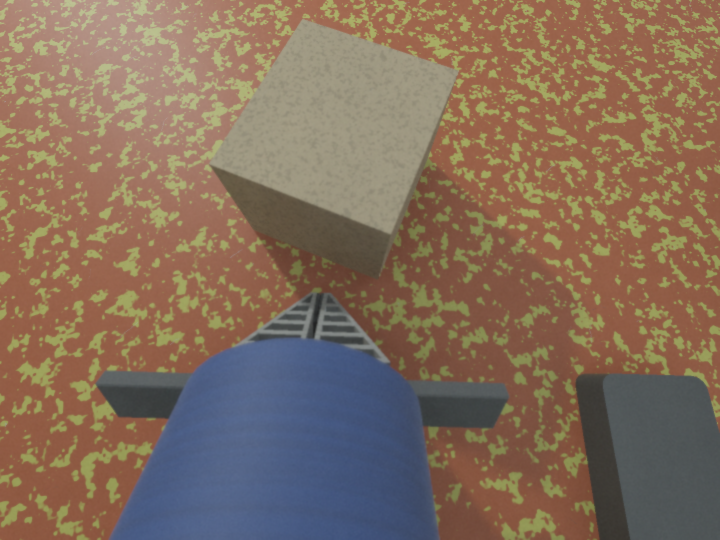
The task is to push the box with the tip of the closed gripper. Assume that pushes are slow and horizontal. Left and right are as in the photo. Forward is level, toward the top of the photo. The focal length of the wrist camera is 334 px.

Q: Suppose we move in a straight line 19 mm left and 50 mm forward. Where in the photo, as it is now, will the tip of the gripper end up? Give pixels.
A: [288, 208]

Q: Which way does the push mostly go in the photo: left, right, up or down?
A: up

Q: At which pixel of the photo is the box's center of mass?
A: [343, 160]

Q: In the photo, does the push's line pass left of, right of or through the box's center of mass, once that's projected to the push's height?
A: Left of it

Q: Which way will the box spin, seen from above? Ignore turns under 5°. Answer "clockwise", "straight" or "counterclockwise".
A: clockwise
